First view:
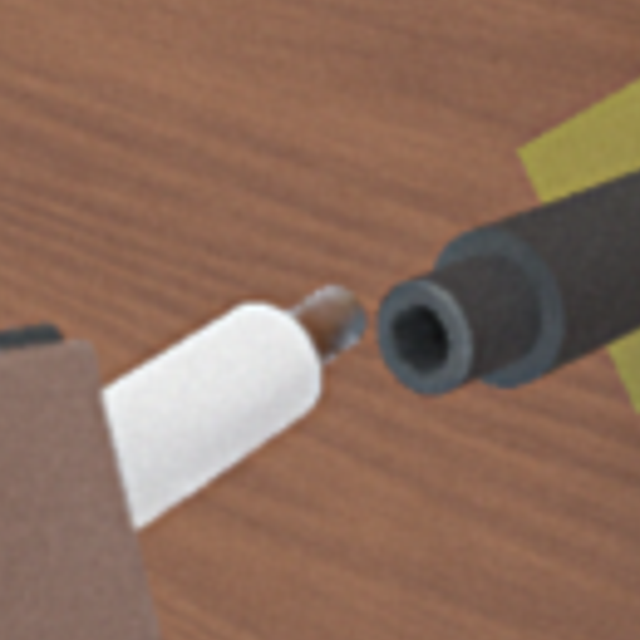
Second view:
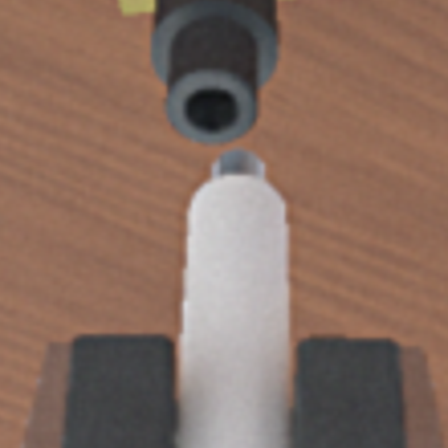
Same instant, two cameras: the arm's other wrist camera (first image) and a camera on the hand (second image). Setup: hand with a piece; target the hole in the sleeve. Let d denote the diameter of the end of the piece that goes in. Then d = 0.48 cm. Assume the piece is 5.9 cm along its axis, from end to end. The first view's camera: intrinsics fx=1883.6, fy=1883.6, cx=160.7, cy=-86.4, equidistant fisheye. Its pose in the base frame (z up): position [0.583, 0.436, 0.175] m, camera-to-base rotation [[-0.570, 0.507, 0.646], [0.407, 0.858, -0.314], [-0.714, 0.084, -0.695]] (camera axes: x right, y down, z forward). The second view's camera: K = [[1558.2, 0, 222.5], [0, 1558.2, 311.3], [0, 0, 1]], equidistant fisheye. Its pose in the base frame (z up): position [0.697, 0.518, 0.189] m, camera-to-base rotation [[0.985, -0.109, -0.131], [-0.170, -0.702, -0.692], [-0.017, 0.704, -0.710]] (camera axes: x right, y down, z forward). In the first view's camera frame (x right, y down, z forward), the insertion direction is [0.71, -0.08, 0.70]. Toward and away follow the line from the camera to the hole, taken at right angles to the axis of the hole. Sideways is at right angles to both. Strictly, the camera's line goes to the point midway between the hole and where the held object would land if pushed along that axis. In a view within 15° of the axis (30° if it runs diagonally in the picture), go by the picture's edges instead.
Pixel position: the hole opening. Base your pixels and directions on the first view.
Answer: (419, 339)

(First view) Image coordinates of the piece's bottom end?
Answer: (342, 314)

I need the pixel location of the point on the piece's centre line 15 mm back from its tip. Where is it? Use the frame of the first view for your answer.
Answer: (214, 398)

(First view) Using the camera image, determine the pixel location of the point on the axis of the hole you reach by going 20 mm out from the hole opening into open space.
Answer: (237, 411)

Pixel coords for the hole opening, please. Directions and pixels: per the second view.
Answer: (212, 110)

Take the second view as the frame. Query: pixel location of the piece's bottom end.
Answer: (238, 169)

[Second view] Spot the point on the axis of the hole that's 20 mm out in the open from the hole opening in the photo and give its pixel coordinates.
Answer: (207, 248)

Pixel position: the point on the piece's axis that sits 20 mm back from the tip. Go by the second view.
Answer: (236, 284)

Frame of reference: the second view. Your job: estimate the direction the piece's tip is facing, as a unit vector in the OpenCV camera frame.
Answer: [0.02, -0.57, 0.82]

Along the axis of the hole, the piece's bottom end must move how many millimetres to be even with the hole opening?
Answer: 4.4 mm

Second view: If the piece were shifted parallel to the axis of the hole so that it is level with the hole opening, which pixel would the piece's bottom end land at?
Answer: (238, 140)

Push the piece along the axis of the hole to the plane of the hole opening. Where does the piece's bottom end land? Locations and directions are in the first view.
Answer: (379, 300)

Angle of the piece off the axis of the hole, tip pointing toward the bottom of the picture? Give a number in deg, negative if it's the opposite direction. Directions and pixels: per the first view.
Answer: -10

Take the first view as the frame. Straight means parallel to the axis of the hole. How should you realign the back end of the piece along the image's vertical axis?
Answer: Tilt it up

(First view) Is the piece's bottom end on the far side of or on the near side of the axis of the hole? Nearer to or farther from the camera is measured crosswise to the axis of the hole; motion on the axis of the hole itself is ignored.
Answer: far side

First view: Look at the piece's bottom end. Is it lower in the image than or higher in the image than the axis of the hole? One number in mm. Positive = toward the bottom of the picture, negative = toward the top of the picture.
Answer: -3.9

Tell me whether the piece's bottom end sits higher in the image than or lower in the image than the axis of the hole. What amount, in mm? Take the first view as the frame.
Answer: 3.9 mm higher

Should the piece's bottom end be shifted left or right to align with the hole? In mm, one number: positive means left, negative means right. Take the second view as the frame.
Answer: 2.7

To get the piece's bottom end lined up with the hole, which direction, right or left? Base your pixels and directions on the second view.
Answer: left
